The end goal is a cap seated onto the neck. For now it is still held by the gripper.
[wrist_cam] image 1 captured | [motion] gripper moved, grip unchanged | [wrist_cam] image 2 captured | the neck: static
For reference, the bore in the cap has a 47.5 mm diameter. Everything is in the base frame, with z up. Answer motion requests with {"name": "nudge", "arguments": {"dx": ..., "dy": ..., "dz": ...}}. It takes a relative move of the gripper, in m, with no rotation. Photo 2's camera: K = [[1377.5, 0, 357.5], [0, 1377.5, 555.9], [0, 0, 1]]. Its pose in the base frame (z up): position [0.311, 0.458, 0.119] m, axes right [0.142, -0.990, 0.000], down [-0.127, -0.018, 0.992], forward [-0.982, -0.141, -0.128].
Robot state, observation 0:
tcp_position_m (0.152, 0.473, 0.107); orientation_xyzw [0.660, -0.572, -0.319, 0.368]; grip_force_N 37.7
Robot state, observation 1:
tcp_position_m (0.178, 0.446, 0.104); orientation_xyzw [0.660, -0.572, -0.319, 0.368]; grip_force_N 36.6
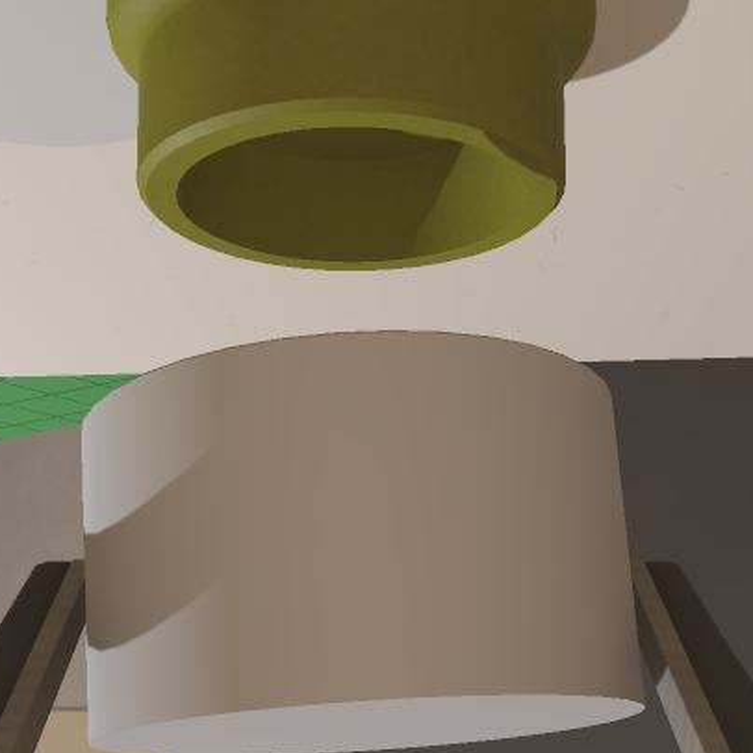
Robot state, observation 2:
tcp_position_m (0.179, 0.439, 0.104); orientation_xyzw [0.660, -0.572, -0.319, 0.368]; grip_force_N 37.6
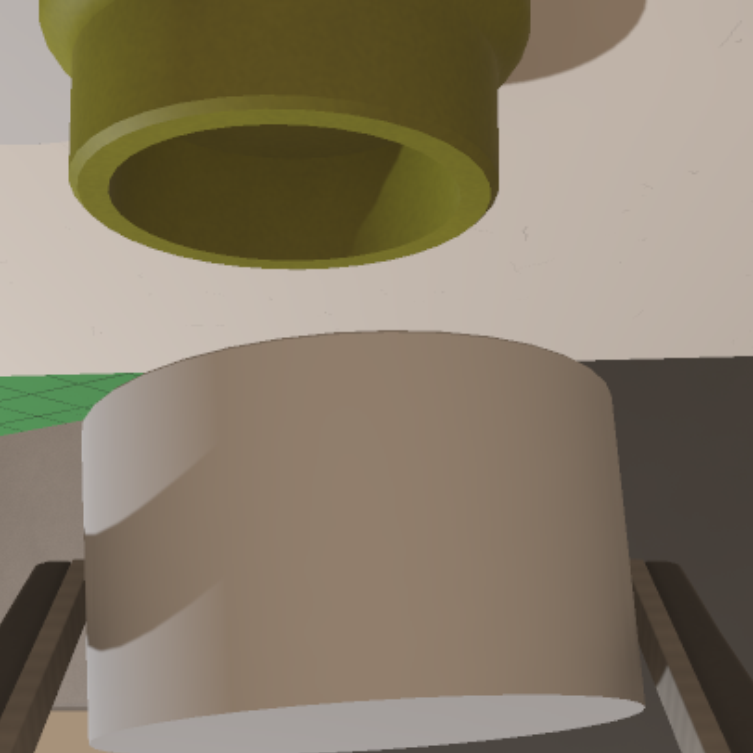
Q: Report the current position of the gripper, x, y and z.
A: (0.179, 0.439, 0.104)
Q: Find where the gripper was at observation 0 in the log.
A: (0.152, 0.473, 0.107)
